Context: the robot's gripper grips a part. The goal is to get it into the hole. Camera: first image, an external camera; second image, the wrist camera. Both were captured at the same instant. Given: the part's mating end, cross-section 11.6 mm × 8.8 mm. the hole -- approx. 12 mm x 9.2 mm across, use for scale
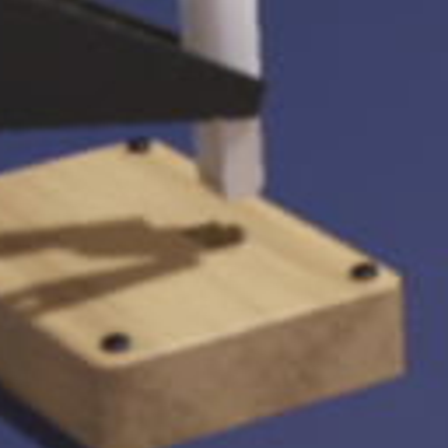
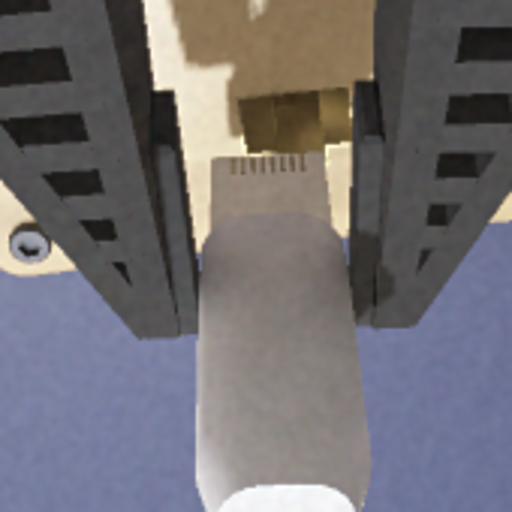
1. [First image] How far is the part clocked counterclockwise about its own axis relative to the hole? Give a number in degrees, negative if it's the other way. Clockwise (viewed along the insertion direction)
-5
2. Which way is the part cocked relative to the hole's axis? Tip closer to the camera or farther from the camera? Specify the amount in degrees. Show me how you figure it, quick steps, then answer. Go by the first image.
Tip at [228, 189]
30 mm back along its center line: [218, 26]
If it were straight, that would be at [218, 26]
The difference has a component of 0.0 px farther from the camera
At about 1.83 px/mm, that's 0.0 / 1.83 = 0.0 mm
Its rear end leans asin(0.0 / 30) = 0° that way
Answer: 0°
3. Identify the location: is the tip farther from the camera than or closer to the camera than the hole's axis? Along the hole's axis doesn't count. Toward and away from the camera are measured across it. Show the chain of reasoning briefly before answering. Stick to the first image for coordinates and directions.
The first image: tip at [228, 189], hole at [213, 235]
The second image: tip at [268, 180], hole at [296, 120]
Let g be the gap along the axis, d the offset away from the first image's camera, and s the offset to the right in the first image
s ≈ 3.1 mm
In the first image it looks 8.0 mm out along the axis: 0.93 g + 0.37 d = 8.0
In the second image it looks -3.5 mm across the axis (right is positive): 0.89 d - 0.46 s = -3.5
Solving: g = 9.5 mm, d = -2.3 mm
Answer: closer
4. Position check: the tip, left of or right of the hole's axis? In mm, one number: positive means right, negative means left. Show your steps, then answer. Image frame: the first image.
Tip at [228, 189], hole at [213, 235]
Gap along the axis ≈ 9.5 mm
Pushed straight in, it lands at [231, 239]
Its miss has a component of 17.7 px right
Scale that way ≈ 5.64 px/mm
Offset = 17.7 / 5.64 = 3.1 mm
Answer: 3.1
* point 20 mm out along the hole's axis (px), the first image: [206, 129]
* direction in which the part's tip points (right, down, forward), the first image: [0.04, 0.92, 0.39]
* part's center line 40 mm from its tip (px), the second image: [281, 435]
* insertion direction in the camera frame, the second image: [0.01, -0.72, 0.69]
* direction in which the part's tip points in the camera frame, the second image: [0.01, -0.72, 0.69]
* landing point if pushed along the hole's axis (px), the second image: [266, 137]
